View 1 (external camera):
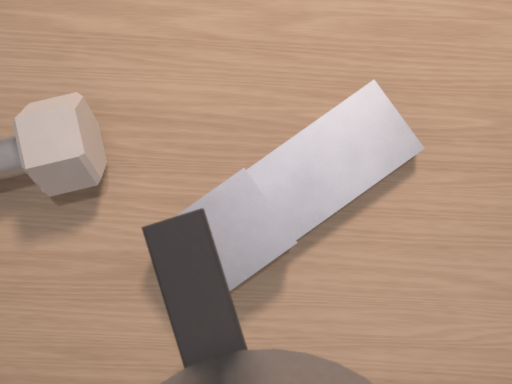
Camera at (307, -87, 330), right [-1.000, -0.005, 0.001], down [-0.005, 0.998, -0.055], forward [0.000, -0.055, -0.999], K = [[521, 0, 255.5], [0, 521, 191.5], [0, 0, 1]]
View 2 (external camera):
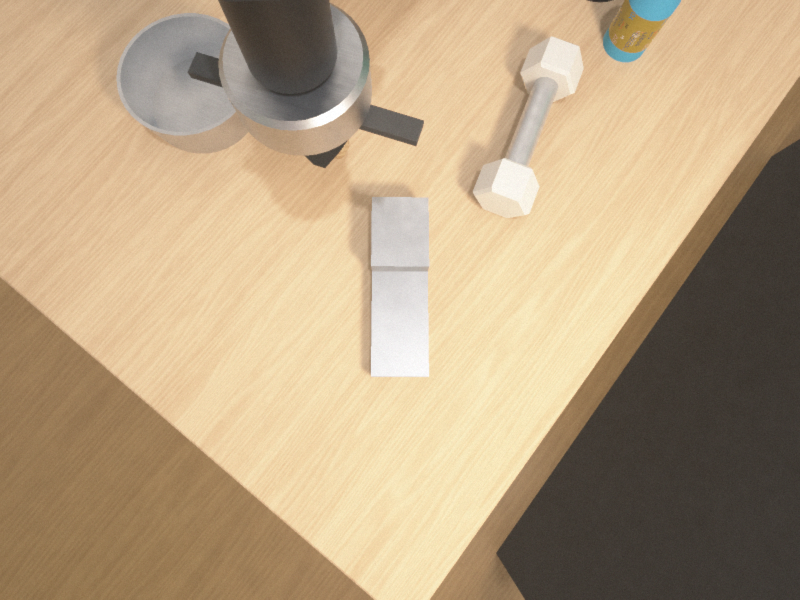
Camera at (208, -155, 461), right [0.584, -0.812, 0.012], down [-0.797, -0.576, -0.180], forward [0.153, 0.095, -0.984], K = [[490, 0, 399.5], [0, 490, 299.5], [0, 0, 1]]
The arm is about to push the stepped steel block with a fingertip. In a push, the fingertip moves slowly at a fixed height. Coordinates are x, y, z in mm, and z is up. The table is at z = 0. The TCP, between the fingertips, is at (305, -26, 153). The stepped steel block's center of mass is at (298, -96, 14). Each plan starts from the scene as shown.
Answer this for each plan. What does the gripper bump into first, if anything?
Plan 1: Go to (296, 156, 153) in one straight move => Nothing
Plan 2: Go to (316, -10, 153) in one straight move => Nothing
